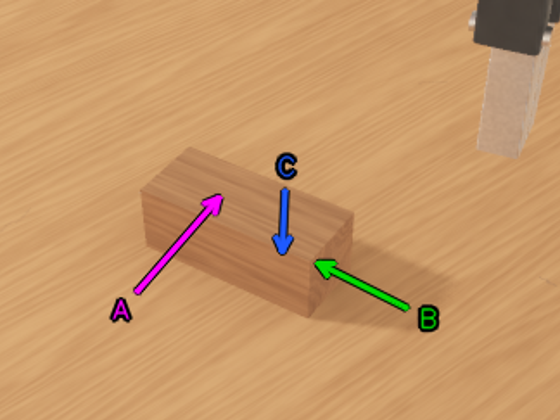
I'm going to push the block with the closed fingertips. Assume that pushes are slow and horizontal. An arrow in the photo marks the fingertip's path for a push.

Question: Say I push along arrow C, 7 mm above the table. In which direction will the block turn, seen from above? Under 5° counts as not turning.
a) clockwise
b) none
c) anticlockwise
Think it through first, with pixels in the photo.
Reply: The push goes from [285, 190] to [282, 251].
In the photo, it goes mostly down.
The center of mass is at [246, 229]. Projected to the push's height, it's at [246, 241].
The push's line passes right of the center of mass.
Pushing down, right of the center of mass, turns it clockwise.
Answer: a
